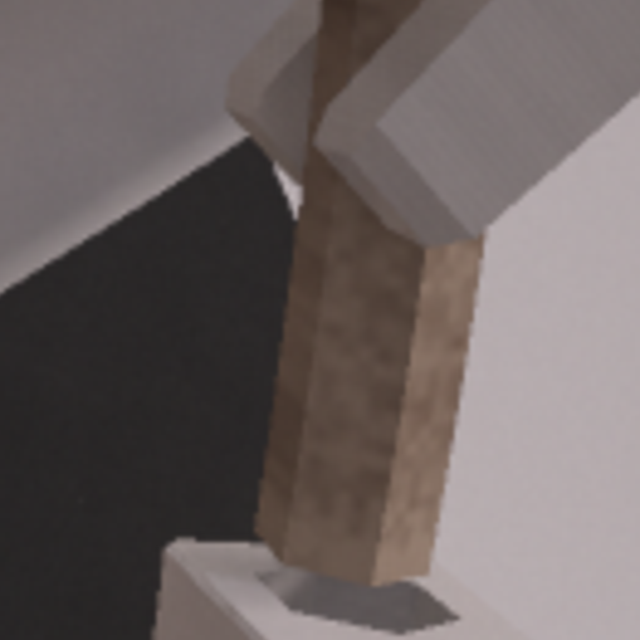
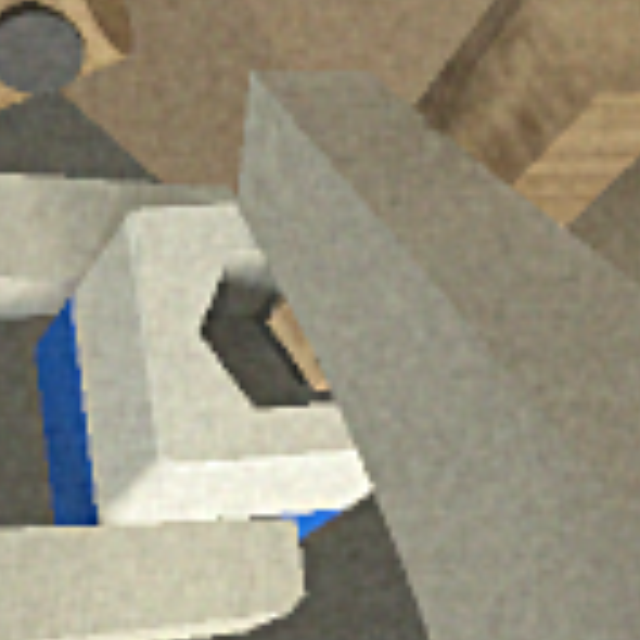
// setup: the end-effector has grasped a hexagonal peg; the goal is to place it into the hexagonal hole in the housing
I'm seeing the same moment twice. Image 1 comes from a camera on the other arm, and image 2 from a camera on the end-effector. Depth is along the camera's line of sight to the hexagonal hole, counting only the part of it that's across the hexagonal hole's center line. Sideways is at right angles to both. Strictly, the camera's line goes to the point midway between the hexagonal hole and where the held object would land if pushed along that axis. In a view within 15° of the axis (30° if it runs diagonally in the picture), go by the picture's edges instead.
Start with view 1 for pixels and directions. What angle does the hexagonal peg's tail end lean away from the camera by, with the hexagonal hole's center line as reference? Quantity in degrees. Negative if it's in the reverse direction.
-2.8

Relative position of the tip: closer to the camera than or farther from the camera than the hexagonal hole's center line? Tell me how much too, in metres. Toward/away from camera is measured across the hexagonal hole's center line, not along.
0.0031 m farther

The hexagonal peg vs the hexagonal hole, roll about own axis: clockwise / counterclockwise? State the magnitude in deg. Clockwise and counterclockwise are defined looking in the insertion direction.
2.6 degrees clockwise
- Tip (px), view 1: (341, 552)
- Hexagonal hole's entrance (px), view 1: (357, 597)
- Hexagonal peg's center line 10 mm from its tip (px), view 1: (370, 374)
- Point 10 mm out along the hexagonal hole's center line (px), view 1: (384, 412)
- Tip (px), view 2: (346, 318)
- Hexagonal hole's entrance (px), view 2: (287, 326)
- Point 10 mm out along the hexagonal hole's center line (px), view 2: (340, 275)
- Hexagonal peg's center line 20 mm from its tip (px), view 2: (447, 208)
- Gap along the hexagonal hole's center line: 0.0014 m
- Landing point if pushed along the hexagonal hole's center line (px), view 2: (338, 325)
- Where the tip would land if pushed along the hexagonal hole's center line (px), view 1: (337, 577)
